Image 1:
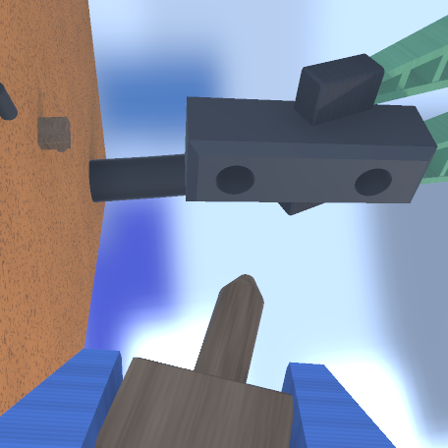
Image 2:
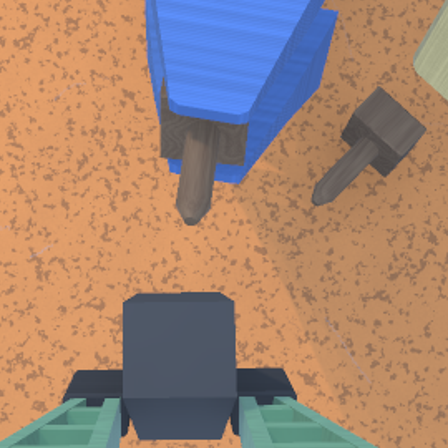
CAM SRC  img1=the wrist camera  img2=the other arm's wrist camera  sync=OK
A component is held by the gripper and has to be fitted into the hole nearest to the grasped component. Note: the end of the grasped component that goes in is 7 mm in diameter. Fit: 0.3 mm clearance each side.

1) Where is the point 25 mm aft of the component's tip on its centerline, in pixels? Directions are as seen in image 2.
(204, 128)

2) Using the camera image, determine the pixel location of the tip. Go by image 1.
(246, 280)

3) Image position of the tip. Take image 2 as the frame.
(190, 221)

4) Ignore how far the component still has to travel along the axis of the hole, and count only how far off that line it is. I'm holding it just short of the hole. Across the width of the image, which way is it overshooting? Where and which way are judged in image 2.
To the right.

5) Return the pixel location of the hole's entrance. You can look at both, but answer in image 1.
(235, 180)

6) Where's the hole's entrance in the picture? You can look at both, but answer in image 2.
(179, 349)

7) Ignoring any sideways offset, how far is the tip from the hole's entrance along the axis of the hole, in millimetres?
25.8 mm

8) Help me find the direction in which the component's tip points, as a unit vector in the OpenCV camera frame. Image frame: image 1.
[0.19, -0.60, 0.78]

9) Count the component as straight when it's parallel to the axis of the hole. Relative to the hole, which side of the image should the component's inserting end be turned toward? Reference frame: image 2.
Right

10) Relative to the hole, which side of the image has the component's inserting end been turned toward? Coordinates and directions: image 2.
Left

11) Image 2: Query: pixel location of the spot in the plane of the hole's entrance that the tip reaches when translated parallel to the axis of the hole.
(192, 350)

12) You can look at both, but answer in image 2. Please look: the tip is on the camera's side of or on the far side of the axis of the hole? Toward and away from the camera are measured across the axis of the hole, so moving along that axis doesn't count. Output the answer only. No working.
Far side

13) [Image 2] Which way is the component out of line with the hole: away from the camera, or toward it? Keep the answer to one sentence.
It is out of line away from the camera.

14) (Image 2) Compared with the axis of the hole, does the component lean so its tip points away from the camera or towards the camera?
Towards

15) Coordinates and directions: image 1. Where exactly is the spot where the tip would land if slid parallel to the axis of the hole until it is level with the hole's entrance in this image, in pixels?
(233, 170)

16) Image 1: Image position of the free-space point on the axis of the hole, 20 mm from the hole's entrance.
(245, 261)

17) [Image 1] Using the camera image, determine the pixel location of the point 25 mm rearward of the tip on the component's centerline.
(205, 427)

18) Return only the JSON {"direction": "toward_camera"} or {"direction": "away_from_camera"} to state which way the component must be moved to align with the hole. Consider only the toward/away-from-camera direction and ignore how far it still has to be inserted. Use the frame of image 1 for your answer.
{"direction": "away_from_camera"}

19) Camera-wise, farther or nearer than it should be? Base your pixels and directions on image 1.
Nearer

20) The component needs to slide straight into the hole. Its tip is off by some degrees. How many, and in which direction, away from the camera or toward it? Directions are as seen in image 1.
11 degrees, away from the camera.

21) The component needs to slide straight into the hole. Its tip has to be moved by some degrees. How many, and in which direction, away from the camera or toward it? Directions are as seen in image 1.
11 degrees, toward the camera.
